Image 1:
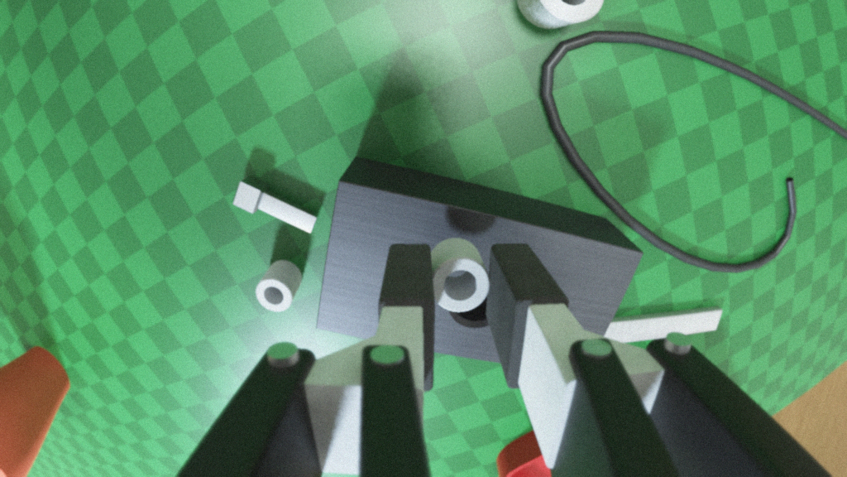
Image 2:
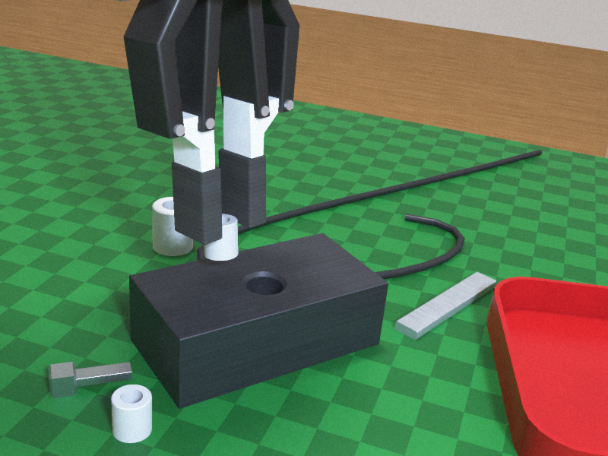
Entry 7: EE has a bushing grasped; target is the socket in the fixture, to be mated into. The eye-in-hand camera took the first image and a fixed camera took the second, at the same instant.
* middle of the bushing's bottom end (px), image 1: (454, 263)
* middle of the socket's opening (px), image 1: (478, 303)
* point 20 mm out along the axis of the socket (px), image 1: (486, 338)
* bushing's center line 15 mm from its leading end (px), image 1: (459, 282)
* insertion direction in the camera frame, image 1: [0.00, -0.38, 0.92]
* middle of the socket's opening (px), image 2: (264, 282)
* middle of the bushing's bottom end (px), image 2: (221, 253)
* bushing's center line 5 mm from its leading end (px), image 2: (220, 243)
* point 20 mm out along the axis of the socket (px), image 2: (267, 244)
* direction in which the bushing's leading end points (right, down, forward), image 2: [-0.01, 0.93, 0.37]
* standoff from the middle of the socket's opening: 0.9 cm
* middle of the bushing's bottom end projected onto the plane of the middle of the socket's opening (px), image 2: (220, 271)
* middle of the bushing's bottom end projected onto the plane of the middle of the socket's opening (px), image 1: (452, 249)

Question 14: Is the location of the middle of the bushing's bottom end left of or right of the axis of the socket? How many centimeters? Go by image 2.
left, 2.1 cm

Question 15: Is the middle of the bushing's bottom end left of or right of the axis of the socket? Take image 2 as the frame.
left

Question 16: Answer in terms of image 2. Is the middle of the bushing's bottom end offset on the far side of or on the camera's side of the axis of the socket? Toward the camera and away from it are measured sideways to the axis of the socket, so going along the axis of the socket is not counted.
far side

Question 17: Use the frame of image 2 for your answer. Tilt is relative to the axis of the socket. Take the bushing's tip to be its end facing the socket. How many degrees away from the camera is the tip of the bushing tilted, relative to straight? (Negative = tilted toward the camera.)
-5°

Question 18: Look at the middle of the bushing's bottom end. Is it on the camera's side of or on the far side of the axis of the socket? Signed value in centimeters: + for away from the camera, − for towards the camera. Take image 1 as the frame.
-2.2

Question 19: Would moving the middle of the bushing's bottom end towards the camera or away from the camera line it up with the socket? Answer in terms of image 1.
away

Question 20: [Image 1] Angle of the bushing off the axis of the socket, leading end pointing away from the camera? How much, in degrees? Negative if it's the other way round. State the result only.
6

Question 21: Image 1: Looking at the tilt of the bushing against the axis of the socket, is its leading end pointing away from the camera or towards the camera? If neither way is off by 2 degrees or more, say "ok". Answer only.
away
